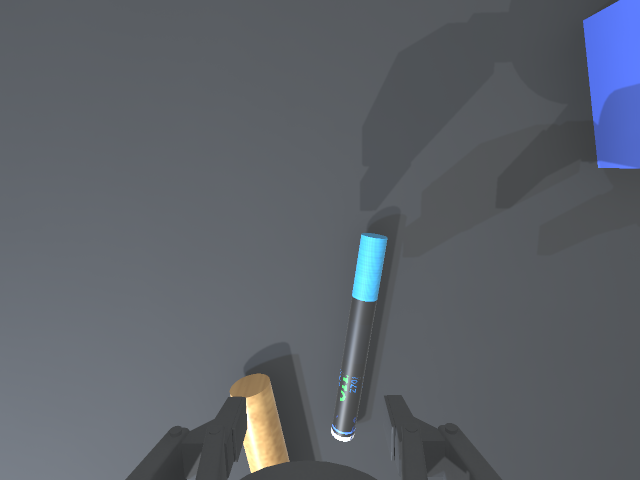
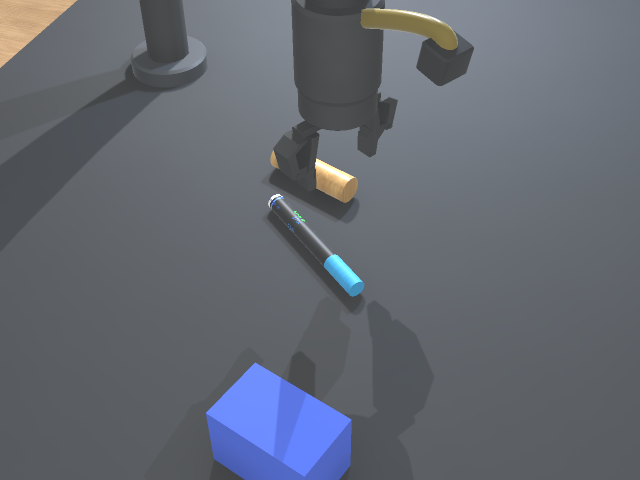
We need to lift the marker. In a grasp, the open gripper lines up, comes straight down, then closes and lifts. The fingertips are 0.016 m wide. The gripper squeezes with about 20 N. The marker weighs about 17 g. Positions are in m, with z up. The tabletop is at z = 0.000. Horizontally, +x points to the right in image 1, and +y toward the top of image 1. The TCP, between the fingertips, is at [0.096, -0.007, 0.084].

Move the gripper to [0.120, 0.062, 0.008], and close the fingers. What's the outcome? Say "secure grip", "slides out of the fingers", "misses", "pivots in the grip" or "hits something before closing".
secure grip
